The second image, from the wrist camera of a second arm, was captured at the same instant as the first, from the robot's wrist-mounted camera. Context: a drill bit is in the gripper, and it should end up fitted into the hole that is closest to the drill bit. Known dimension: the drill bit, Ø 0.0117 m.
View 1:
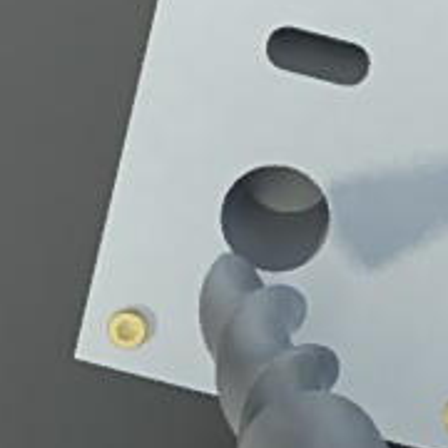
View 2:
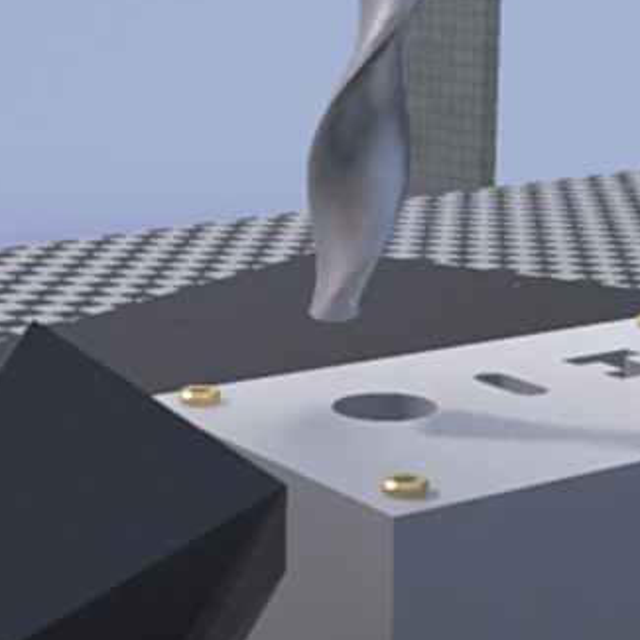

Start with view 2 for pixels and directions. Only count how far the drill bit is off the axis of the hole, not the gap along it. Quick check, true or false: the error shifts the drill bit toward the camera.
True

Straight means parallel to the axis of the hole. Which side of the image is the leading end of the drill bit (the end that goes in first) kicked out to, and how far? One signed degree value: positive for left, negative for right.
10°

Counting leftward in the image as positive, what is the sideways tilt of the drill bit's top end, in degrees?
-10°

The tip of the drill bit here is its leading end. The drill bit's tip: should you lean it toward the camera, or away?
toward

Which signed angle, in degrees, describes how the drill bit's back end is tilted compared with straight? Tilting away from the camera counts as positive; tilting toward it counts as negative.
-2°
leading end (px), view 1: (245, 297)
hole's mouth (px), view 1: (275, 218)
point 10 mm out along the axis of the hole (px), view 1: (269, 239)
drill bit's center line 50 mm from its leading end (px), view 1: (287, 402)
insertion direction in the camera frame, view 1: [0.07, -0.31, 0.95]
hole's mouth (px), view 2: (384, 406)
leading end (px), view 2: (334, 310)
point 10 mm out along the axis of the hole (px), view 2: (385, 325)
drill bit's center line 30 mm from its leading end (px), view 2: (379, 49)
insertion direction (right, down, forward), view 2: [-0.03, 0.94, 0.35]
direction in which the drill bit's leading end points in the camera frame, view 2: [-0.20, 0.91, 0.36]
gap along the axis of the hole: 12 mm
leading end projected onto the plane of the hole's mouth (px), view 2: (334, 412)
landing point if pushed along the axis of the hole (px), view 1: (253, 269)
